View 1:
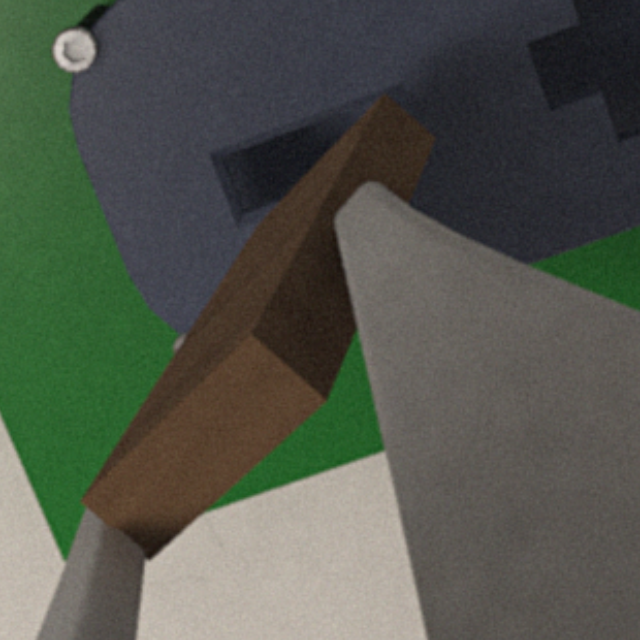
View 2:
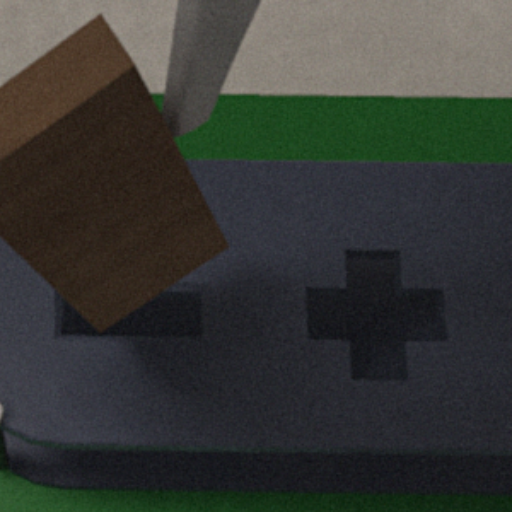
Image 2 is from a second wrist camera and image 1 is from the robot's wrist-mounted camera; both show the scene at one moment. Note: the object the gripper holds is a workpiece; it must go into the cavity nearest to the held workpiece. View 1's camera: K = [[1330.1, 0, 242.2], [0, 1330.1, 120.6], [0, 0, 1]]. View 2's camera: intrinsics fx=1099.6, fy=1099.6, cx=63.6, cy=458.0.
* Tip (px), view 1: (343, 182)
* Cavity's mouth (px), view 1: (320, 156)
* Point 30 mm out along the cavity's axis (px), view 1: (333, 208)
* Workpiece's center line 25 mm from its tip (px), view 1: (298, 265)
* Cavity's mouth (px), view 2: (132, 310)
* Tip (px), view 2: (152, 270)
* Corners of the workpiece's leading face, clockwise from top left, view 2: (77, 293), (204, 208), (229, 247), (100, 332)
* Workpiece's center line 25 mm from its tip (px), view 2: (112, 218)
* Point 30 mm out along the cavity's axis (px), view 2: (143, 246)
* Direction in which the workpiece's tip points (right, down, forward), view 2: [0.32, 0.17, 0.93]
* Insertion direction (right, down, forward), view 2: [0.00, 0.24, 0.97]
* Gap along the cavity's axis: 19.5 mm
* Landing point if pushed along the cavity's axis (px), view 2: (144, 310)
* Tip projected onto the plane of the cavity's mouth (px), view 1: (334, 151)

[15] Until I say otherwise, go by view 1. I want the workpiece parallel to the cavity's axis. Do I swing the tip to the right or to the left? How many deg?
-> Left, 16°

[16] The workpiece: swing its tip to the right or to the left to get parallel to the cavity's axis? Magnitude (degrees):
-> Left, 16°

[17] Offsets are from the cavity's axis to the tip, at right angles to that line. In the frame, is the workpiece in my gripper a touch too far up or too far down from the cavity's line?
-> up

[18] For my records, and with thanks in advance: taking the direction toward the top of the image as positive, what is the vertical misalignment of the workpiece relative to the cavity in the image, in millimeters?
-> +0.8 mm

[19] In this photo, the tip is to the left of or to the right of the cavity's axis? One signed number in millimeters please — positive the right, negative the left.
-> 2.1

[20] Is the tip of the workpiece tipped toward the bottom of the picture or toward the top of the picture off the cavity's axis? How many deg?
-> Up, 10°

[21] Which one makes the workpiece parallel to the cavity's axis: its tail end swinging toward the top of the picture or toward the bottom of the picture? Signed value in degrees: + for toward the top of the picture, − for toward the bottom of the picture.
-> 10

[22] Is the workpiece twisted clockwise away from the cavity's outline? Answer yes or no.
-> No

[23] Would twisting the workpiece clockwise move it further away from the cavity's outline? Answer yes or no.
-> No
